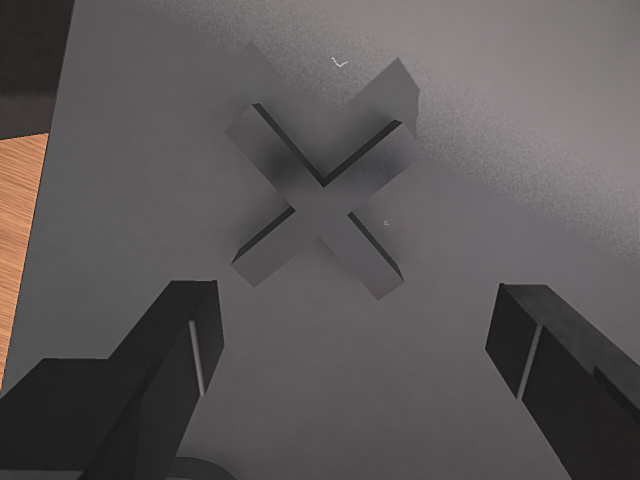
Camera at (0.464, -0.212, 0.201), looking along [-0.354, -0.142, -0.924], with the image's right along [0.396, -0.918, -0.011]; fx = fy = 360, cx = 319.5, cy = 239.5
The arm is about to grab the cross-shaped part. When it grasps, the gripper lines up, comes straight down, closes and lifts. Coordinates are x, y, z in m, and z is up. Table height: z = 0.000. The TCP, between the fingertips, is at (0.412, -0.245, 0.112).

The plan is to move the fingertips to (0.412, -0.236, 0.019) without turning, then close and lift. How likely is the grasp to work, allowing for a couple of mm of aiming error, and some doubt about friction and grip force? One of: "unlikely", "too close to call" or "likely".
too close to call
